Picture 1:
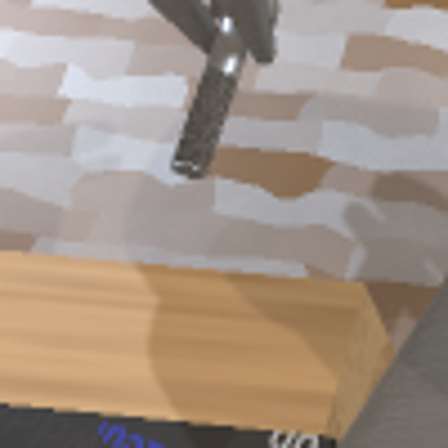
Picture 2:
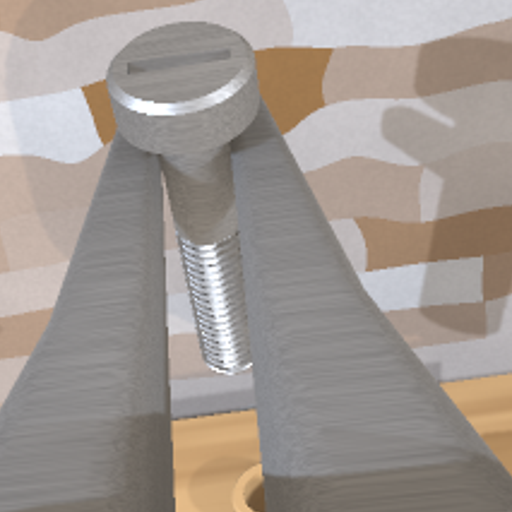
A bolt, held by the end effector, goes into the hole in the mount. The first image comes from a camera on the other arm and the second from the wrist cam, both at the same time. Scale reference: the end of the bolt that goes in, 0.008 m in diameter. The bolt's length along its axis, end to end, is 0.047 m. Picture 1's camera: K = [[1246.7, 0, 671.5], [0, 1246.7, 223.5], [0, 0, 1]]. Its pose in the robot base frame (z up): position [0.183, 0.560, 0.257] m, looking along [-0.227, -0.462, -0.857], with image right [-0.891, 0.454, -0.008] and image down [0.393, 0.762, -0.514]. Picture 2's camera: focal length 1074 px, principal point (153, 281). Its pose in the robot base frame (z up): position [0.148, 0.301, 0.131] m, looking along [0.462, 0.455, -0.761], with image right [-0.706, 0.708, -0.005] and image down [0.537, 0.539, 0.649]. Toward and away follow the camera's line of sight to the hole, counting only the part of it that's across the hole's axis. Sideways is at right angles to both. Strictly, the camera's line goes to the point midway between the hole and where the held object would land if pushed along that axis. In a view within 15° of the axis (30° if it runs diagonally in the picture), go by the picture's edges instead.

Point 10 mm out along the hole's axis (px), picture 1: (166, 237)
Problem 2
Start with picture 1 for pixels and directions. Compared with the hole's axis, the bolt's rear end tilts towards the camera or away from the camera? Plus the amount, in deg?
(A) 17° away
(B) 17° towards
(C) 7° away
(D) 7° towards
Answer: D
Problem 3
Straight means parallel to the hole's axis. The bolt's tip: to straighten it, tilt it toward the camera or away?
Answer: Toward, by 7°.
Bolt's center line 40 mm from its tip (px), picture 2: (188, 113)
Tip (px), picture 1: (187, 172)
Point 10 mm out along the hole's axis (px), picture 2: (262, 447)
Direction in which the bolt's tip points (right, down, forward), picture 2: [0.16, 0.67, 0.72]
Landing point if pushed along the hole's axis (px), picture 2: (261, 483)
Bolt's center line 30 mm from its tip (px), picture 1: (228, 56)
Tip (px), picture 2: (231, 352)
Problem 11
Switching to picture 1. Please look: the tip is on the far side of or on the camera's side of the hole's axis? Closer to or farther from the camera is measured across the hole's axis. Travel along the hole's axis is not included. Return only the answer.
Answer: Far side
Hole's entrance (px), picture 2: (272, 491)
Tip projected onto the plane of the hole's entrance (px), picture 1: (147, 282)
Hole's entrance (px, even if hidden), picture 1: (151, 279)
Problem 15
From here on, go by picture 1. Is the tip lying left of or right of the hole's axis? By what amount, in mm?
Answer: Left, 0.4 mm
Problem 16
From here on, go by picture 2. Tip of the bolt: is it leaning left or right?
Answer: Left.
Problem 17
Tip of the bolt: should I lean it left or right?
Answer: Right.
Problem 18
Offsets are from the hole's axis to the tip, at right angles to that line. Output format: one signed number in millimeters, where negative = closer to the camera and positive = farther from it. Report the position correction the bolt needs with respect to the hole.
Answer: -1.9
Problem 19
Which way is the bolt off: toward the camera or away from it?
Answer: Away from the camera, 1.9 mm.
